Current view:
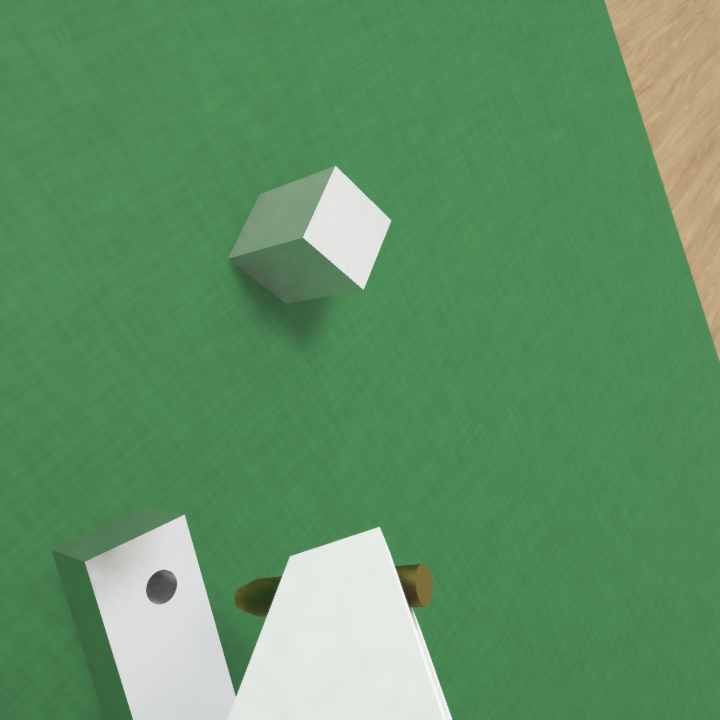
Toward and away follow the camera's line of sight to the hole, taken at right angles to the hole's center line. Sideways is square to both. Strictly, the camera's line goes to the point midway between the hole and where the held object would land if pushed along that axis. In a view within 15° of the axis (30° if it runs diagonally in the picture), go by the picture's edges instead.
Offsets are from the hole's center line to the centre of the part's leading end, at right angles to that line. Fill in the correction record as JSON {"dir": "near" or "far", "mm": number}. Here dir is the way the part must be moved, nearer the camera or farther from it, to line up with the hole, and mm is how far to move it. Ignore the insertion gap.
{"dir": "near", "mm": 2.4}
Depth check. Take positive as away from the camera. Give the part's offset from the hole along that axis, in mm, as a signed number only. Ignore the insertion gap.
+2.4
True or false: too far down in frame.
False
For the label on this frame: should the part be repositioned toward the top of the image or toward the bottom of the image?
Bottom
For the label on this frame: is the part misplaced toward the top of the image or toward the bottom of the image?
Top
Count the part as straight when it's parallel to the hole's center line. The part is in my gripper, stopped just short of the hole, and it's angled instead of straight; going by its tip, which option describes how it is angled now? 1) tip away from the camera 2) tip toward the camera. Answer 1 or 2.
2
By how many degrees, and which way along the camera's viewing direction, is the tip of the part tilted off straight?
13° toward the camera
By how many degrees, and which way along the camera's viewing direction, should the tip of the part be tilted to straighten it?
13° away from the camera
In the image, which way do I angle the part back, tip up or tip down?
Tip up
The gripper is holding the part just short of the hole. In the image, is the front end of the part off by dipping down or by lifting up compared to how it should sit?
down
